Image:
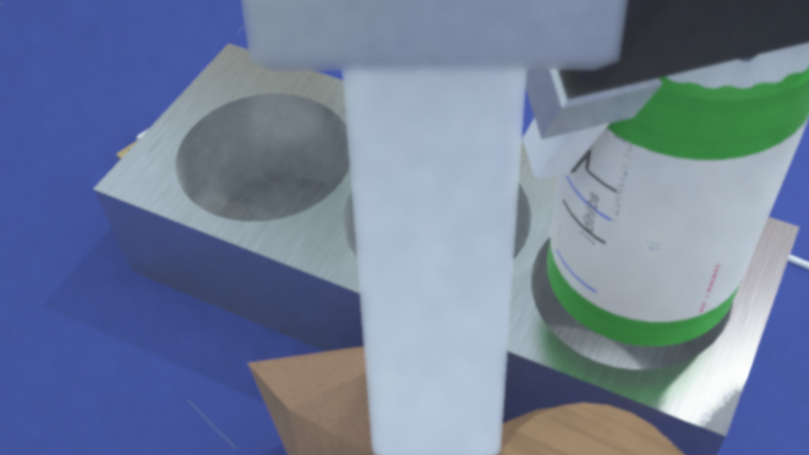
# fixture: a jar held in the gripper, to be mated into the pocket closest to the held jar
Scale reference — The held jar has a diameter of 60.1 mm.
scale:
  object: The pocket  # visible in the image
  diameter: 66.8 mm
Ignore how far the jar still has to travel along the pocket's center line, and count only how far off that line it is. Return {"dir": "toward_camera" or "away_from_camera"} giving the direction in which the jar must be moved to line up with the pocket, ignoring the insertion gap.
{"dir": "away_from_camera"}

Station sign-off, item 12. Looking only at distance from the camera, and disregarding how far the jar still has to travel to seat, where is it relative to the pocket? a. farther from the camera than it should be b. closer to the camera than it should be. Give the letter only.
b

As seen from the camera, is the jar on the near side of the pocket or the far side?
near

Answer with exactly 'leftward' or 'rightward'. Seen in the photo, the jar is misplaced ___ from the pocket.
rightward

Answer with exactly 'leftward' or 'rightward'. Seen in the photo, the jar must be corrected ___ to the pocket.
leftward
